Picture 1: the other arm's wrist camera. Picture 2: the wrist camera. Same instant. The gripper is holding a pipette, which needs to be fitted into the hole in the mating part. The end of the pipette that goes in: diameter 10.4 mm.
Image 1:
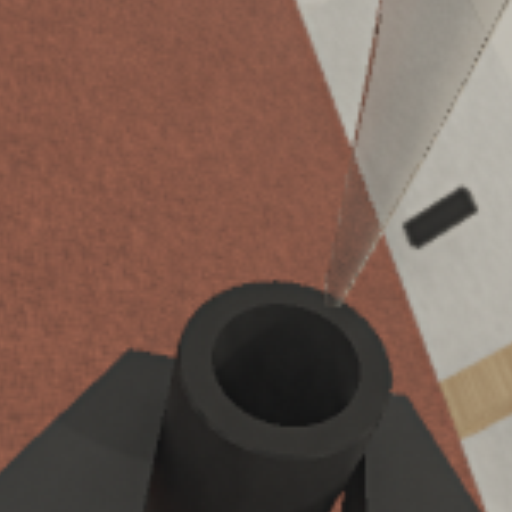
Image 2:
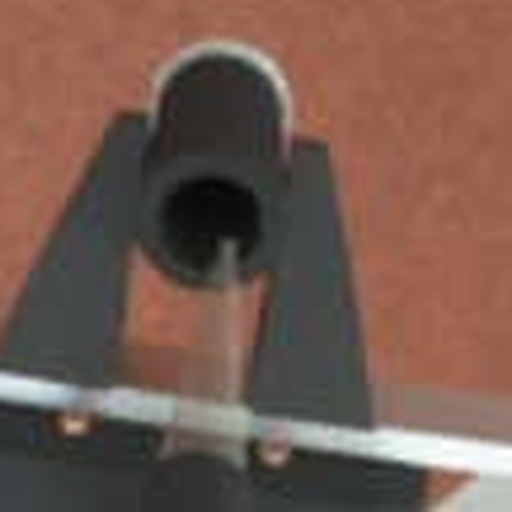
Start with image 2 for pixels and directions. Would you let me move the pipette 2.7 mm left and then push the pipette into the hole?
Not yet. Swing the pipette's back end 2° right and 8° toward the camera, pivoting on its leading end. Then make that move, and guide it straight in.
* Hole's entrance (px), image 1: (286, 363)
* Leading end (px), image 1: (332, 299)
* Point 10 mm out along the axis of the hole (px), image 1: (305, 310)
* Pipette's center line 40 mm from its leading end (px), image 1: (433, 25)
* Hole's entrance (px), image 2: (211, 224)
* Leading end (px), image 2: (227, 245)
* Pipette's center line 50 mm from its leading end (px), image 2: (200, 472)
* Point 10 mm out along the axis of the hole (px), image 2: (209, 250)
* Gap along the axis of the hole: 10.6 mm
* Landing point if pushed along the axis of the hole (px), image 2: (228, 217)
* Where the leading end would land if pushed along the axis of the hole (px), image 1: (310, 355)
